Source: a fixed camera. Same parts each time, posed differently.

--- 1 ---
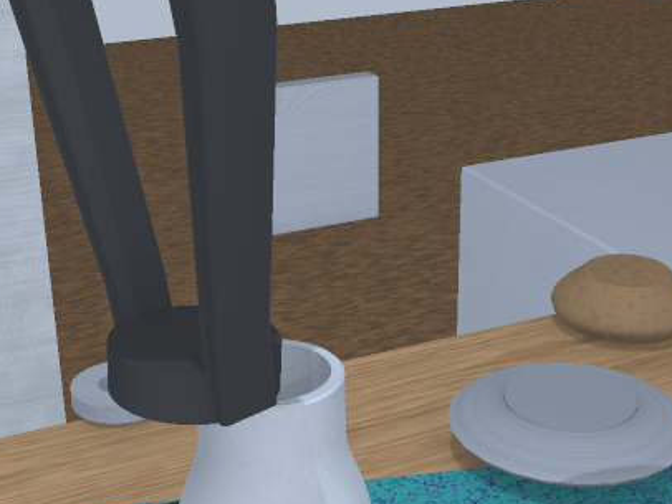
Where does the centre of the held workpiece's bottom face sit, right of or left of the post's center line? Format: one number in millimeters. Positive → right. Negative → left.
-17.2
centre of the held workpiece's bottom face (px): (194, 385)
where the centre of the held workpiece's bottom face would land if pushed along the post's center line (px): (195, 391)
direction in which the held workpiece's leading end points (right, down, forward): [-0.05, 0.93, 0.35]

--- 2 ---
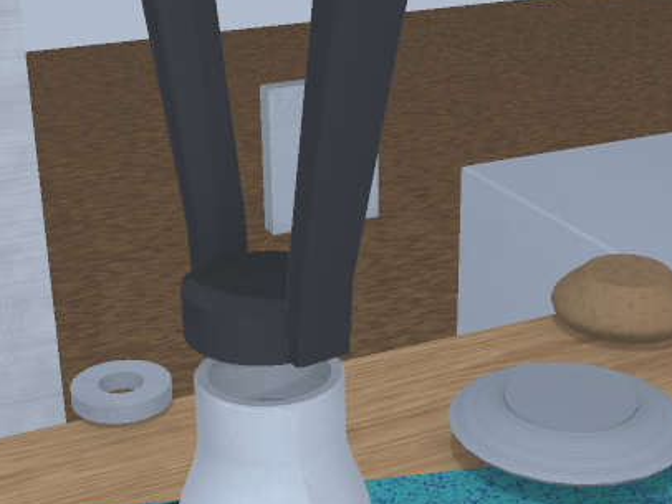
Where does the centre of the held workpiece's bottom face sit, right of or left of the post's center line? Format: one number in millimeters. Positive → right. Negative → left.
0.0
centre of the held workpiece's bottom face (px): (267, 328)
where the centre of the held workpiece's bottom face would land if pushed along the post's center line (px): (269, 371)
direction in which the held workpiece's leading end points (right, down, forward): [0.01, 0.92, 0.39]

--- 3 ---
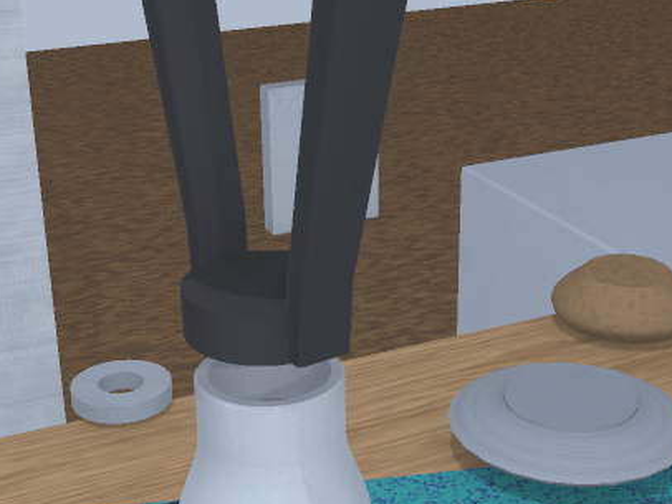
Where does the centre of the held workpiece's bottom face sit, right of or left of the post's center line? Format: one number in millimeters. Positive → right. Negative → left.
0.0
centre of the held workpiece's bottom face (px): (267, 328)
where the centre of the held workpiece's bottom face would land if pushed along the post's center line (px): (269, 371)
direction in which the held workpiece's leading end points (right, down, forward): [0.01, 0.92, 0.39]
